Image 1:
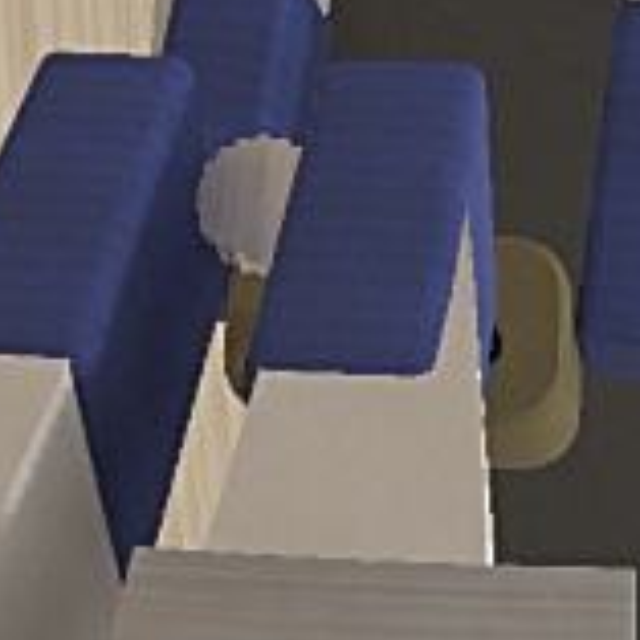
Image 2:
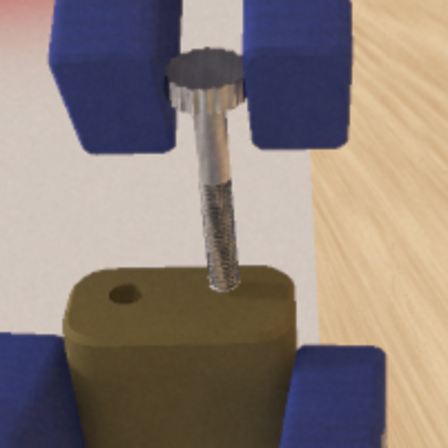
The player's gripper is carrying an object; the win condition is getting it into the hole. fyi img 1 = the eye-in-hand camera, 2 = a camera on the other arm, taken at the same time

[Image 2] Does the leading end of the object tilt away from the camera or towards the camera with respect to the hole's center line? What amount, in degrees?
Away, 7 degrees
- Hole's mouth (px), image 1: [475, 343]
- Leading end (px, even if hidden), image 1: [324, 347]
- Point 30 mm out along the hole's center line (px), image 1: [422, 209]
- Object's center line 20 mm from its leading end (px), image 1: [271, 224]
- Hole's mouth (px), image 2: [126, 294]
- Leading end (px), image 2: [224, 282]
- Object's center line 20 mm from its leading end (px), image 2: [209, 106]
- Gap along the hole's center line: 0.0006 m
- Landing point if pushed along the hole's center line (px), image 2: [224, 287]
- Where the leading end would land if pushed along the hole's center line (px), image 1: [325, 349]
